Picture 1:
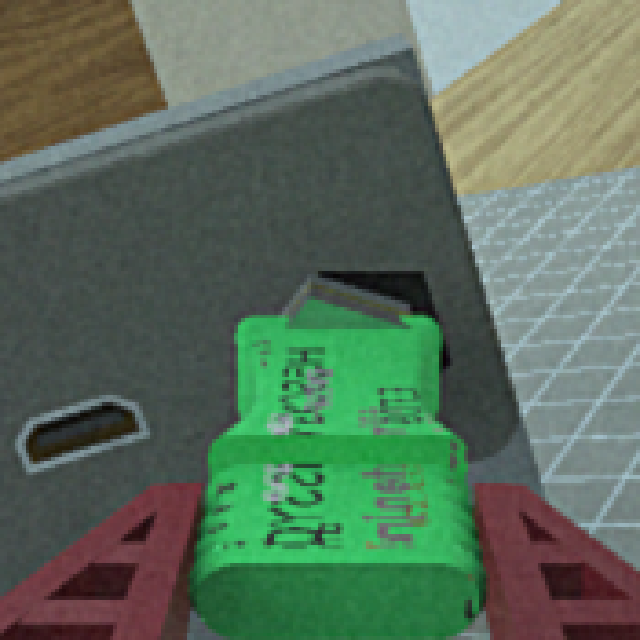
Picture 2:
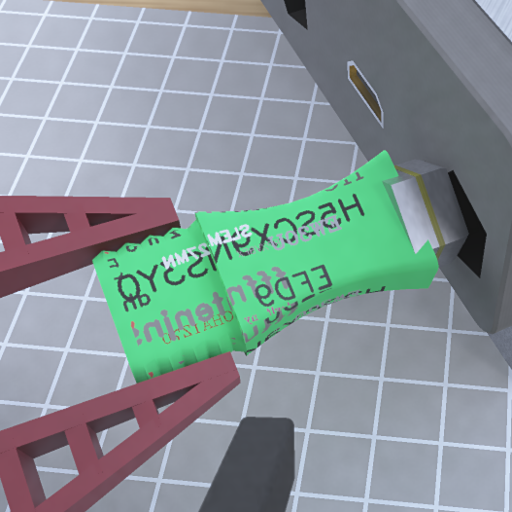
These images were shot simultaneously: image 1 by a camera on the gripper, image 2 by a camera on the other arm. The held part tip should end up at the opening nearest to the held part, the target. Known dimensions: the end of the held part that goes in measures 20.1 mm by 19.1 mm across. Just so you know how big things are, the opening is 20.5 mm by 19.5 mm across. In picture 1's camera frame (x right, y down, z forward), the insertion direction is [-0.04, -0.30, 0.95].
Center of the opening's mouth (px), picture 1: (370, 339)
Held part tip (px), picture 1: (338, 350)
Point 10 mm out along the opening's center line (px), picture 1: (375, 366)
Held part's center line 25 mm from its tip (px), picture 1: (338, 430)
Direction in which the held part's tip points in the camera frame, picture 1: [0.00, -0.31, 0.95]
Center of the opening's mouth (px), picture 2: (458, 222)
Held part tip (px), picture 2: (443, 207)
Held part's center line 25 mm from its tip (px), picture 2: (313, 252)
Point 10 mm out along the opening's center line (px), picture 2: (408, 241)
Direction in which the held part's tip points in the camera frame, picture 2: [0.91, -0.34, 0.26]
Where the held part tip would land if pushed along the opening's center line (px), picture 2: (447, 205)
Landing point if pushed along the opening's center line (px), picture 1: (338, 348)
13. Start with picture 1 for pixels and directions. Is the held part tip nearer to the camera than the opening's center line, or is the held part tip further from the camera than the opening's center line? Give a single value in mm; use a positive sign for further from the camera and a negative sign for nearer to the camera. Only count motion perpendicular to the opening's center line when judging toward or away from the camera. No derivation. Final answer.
0
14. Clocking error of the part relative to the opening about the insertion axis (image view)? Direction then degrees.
CW 18 deg
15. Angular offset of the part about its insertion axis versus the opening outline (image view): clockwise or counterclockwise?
clockwise
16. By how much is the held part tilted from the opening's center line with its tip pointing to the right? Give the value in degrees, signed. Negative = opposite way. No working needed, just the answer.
2
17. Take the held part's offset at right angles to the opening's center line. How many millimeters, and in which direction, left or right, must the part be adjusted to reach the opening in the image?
4 mm, right
